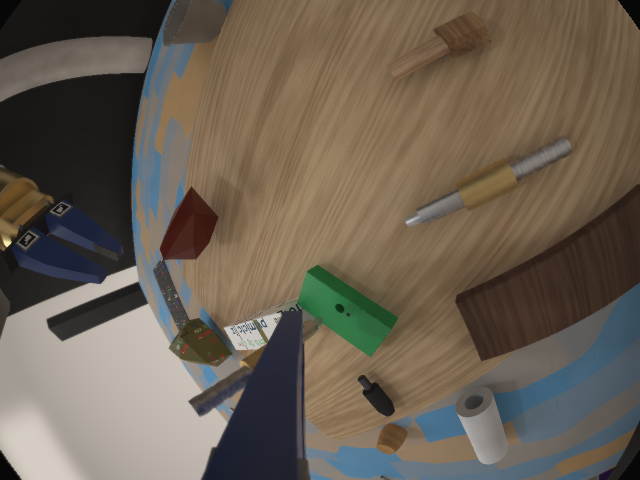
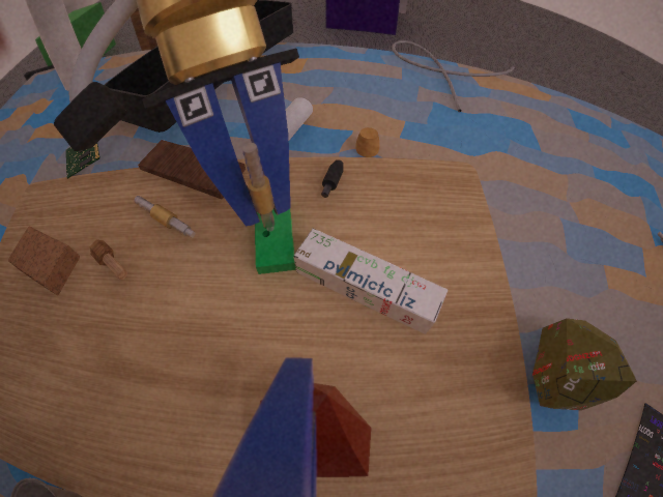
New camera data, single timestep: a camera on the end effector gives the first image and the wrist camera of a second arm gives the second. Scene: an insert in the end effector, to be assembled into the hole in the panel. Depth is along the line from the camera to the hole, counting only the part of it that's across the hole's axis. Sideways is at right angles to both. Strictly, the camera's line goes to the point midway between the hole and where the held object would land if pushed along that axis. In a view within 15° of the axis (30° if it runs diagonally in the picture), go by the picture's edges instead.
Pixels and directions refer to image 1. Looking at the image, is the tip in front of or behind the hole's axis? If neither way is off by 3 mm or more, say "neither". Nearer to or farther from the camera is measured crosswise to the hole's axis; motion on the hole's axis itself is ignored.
behind
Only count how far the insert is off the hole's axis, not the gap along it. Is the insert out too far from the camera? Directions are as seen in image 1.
Yes
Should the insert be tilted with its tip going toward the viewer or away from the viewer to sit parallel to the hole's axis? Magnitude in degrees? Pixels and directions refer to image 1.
0 degrees
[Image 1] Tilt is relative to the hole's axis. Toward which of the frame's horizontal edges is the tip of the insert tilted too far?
Toward the bottom edge
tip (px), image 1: (319, 320)
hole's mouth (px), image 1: (339, 308)
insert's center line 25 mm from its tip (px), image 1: (284, 347)
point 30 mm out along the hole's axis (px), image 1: (302, 341)
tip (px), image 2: (270, 228)
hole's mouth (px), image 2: (266, 233)
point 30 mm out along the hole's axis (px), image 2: (258, 205)
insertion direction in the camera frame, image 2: [-0.01, 0.49, 0.87]
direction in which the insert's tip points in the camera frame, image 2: [-0.02, 0.47, 0.88]
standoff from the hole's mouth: 10.4 mm
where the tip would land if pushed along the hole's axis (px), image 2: (272, 237)
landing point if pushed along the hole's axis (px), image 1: (331, 310)
